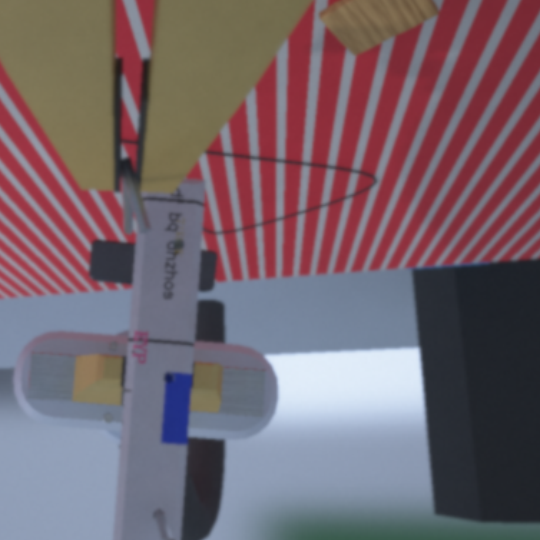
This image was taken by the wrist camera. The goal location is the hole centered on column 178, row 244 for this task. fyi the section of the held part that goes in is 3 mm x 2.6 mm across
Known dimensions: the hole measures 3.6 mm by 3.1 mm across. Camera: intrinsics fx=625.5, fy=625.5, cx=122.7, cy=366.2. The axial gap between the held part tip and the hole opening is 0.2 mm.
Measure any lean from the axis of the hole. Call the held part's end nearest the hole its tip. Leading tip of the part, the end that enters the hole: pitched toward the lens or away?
Toward the lens

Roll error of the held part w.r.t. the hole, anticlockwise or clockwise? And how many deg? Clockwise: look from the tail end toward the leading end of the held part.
Can't tell exactly from this view: probably between 2° clockwise and 32° anticlockwise. A closer look or another angle would help.

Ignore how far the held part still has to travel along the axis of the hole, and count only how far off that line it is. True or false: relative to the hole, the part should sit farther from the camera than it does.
False

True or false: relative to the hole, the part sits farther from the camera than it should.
True

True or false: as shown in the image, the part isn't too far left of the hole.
False

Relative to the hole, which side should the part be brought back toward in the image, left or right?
Right

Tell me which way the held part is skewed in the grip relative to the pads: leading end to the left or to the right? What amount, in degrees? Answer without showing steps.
Right, 1°

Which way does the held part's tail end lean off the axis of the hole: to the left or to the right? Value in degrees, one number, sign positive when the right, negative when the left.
-1

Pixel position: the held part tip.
(128, 230)

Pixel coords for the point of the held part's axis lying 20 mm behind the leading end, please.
(127, 205)

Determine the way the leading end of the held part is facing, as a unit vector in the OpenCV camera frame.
[0.02, 0.11, 0.99]

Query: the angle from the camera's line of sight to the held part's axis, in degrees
18°

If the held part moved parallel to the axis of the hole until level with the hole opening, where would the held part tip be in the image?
(128, 230)

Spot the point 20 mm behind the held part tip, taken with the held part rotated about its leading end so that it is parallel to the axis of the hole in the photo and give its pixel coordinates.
(128, 208)

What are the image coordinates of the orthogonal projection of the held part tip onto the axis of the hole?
(178, 244)
